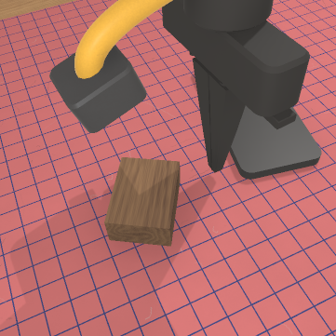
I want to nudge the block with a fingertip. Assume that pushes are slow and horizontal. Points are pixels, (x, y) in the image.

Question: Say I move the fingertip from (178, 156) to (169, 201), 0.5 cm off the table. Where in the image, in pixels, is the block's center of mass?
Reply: (145, 199)

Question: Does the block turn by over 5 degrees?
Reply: Yes.
